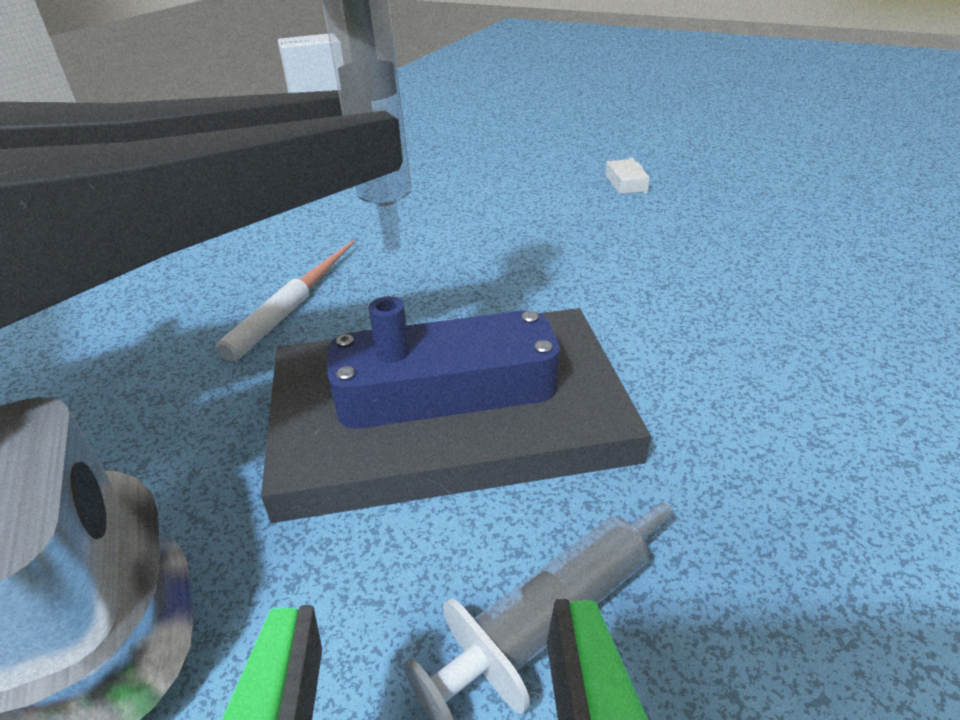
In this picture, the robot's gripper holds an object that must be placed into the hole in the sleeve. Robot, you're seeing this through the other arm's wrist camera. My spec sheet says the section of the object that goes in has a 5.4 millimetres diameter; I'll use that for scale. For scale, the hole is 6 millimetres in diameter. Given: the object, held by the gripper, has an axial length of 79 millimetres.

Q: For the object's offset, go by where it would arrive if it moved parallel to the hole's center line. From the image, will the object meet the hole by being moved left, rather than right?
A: Yes
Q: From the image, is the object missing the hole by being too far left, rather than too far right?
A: No
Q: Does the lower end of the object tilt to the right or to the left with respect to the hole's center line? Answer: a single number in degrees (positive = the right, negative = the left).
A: +1
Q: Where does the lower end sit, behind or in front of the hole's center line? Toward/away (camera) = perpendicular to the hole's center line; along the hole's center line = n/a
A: behind
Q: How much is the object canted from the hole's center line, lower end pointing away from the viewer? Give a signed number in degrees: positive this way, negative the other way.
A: -1
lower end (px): x=393, y=247
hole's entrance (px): x=386, y=305
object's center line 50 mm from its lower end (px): x=363, y=50
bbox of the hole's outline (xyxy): [375, 300, 396, 311]
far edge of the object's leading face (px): x=392, y=243
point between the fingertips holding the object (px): x=383, y=126
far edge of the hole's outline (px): x=385, y=300
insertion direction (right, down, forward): [0.03, 0.78, 0.63]
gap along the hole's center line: 17.8 mm
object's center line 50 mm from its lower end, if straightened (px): x=368, y=50
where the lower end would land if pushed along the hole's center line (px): x=399, y=301
